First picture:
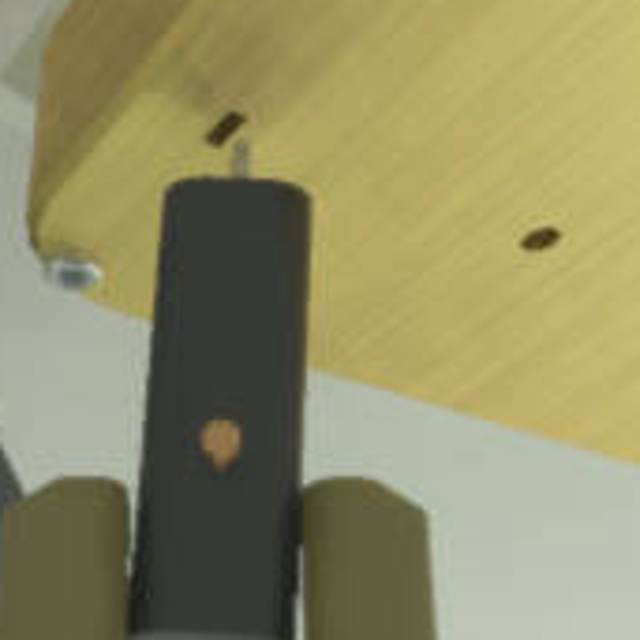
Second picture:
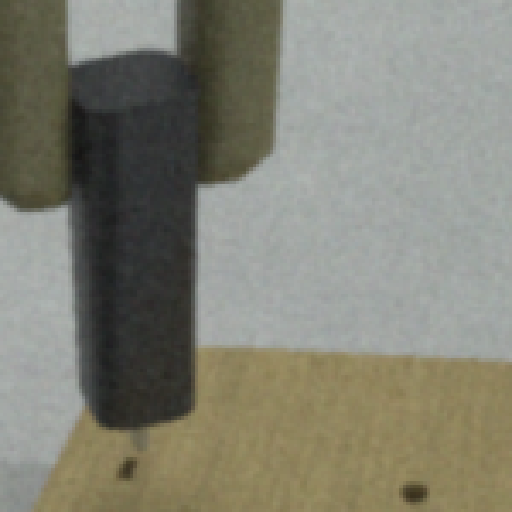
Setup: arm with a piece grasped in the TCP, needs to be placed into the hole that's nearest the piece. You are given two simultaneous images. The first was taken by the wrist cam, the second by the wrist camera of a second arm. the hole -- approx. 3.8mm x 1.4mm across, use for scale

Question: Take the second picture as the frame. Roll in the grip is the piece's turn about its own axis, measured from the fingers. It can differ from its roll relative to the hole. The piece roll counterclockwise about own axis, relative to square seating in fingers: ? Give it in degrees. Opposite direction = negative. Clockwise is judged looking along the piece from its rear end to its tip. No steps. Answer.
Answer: 0.2

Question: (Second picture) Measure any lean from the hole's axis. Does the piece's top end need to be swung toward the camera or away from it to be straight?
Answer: The top end needs to be swung away from the camera.

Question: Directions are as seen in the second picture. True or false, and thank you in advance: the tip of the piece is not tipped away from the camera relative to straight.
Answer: False

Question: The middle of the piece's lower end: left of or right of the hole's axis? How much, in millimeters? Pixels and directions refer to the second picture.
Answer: right, 0.9 mm

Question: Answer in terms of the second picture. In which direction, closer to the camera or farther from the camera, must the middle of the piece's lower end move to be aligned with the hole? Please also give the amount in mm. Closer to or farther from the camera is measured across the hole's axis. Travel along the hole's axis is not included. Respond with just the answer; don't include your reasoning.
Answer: closer, 0.9 mm

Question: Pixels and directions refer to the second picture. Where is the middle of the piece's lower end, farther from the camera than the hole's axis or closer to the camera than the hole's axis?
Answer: farther

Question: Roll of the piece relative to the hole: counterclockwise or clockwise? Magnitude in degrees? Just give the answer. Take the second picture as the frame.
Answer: counterclockwise, 28.6°

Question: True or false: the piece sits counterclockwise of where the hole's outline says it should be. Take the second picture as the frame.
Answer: True.
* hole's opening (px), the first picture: (224, 130)
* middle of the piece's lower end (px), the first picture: (241, 152)
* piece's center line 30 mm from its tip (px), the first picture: (213, 614)
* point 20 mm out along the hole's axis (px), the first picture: (216, 408)
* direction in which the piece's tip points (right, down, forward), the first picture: [0.07, -0.89, 0.46]
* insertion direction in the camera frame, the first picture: [0.04, -0.86, 0.51]
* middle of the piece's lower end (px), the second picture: (137, 442)
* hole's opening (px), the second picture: (127, 468)
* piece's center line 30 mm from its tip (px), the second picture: (128, 114)
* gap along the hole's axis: 2.1 mm
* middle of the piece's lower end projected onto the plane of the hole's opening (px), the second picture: (137, 463)
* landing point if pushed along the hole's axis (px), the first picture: (242, 124)
